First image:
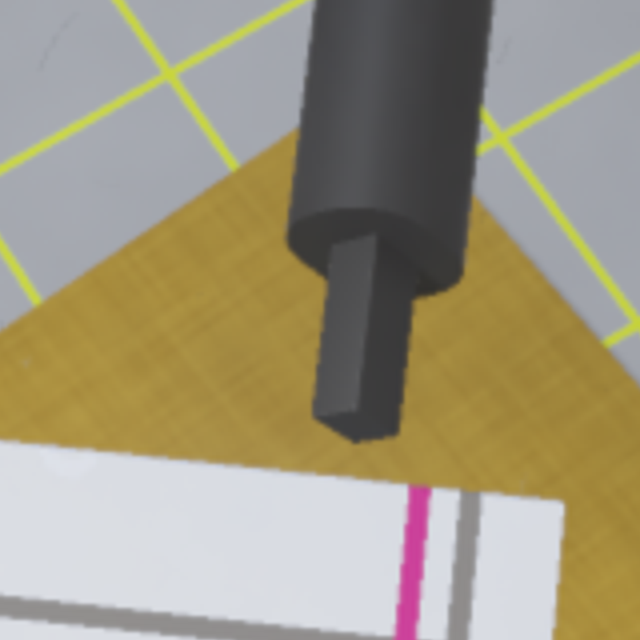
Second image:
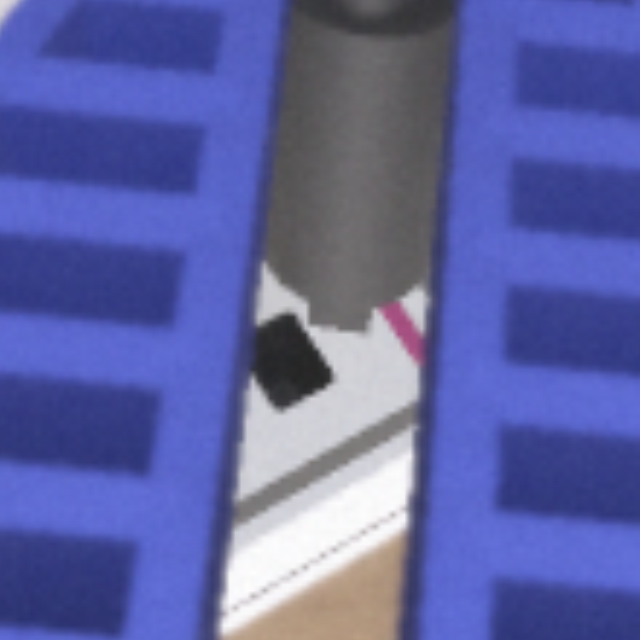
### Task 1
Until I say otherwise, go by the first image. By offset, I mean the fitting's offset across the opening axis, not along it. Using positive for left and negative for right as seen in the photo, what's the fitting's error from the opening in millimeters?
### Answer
-4 mm
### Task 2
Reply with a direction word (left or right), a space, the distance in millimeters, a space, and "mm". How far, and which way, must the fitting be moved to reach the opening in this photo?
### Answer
left 4 mm
